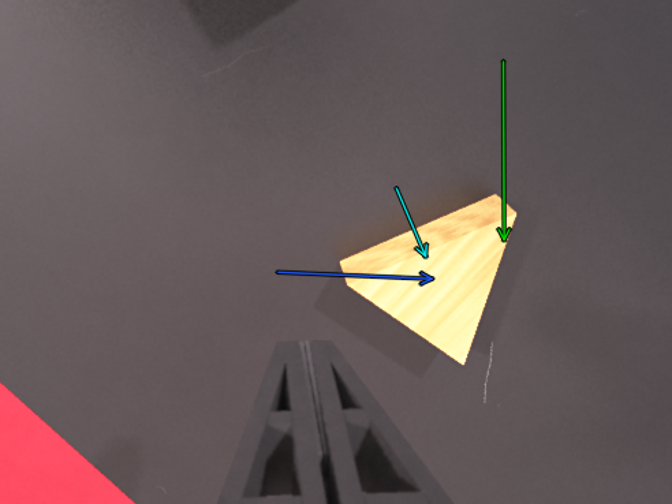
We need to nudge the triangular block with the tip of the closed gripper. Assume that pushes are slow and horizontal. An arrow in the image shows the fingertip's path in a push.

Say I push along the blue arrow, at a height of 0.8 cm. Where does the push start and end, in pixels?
From [277, 272] to [431, 278]

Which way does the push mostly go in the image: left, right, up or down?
right

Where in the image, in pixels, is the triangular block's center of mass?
[434, 278]

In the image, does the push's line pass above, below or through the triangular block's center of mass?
Through it

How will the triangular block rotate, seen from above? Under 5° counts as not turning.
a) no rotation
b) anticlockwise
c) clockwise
a
